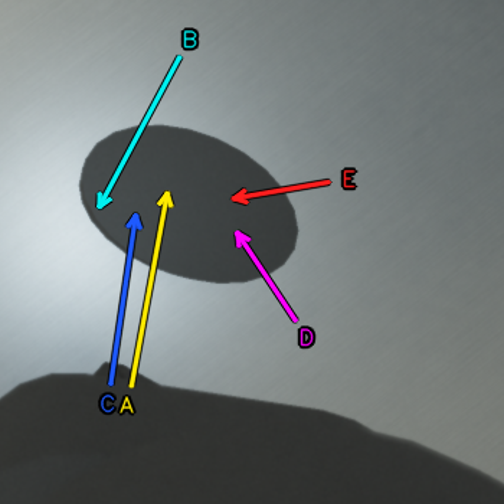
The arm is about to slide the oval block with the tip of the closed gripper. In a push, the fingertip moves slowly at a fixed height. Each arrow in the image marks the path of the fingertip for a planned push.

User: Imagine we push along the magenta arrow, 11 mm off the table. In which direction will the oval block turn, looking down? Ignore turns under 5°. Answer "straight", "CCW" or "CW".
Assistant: CCW
